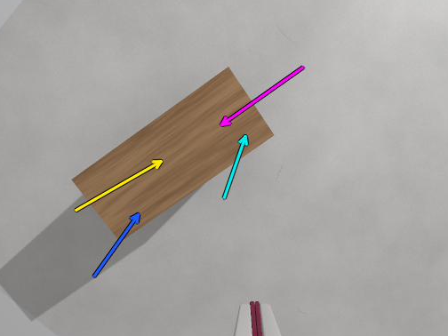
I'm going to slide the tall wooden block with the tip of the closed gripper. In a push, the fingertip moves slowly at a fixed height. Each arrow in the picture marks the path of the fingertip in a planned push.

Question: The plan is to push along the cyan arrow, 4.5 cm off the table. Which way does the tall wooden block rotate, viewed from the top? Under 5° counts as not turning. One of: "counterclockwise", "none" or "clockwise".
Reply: counterclockwise
